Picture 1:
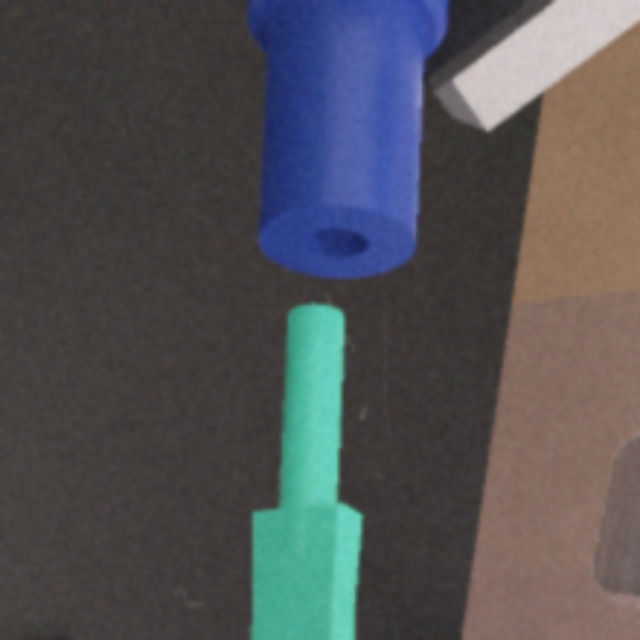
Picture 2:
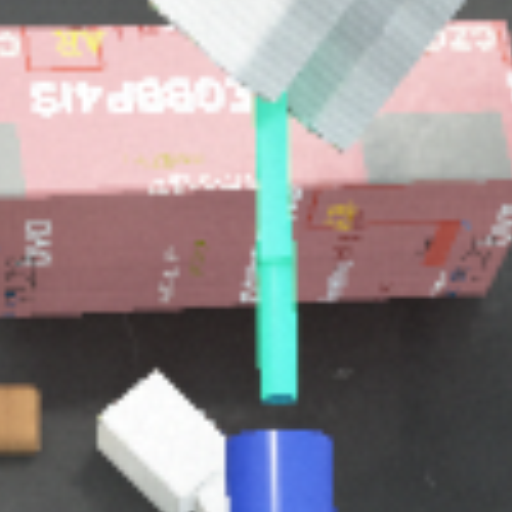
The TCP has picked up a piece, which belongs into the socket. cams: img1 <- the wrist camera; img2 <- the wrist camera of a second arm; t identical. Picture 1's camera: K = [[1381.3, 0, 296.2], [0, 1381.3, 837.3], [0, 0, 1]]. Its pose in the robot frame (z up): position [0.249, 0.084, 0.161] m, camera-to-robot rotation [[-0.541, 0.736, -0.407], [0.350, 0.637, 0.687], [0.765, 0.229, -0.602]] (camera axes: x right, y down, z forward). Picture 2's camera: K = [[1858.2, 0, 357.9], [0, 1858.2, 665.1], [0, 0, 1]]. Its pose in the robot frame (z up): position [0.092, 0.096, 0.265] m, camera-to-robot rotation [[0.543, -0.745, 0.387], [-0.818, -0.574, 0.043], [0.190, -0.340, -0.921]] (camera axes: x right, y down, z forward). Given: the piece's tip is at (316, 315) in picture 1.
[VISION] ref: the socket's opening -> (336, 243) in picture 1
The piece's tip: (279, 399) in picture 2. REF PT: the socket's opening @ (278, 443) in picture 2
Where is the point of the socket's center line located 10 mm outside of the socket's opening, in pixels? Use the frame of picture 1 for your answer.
(330, 386)
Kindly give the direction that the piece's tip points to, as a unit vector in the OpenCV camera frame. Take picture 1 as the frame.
[0.04, -1.00, 0.03]
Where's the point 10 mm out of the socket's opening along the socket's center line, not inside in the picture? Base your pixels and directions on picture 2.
(275, 347)
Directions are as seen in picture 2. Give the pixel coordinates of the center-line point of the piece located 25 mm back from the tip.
(272, 166)
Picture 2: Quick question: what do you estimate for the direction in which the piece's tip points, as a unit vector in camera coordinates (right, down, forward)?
[0.03, 0.99, -0.13]
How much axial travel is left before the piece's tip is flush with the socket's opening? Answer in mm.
4.9 mm
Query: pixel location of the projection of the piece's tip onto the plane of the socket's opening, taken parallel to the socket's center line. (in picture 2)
(280, 446)
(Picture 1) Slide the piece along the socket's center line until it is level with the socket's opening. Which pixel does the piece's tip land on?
(319, 245)
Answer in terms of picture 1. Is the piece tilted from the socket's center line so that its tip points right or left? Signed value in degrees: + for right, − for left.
0
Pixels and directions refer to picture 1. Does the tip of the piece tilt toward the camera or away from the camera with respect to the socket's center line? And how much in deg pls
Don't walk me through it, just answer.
0°
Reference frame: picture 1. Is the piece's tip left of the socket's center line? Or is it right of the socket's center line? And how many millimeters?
Left, 1.2 mm
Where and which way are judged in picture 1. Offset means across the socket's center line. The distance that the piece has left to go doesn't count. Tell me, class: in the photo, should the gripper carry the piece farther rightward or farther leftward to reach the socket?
It should carry it farther rightward.
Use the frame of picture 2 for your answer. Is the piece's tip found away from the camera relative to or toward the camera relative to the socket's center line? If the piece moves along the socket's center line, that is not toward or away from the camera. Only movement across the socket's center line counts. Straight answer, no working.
Away
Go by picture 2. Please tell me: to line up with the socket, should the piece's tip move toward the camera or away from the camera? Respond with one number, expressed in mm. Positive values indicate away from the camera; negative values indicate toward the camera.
-1.3
